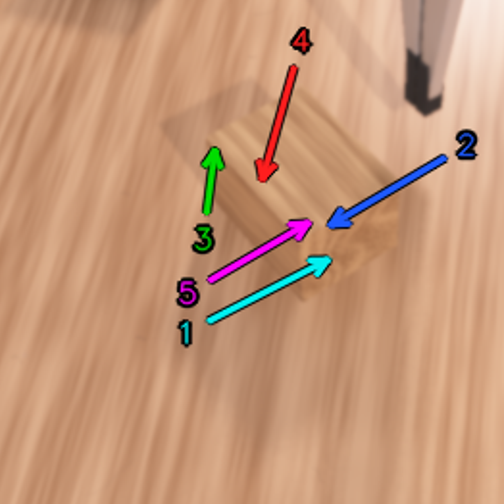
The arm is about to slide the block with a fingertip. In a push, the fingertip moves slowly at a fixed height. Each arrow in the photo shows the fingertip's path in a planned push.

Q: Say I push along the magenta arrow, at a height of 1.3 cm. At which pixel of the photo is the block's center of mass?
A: [302, 192]

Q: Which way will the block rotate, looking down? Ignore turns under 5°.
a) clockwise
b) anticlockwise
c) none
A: b
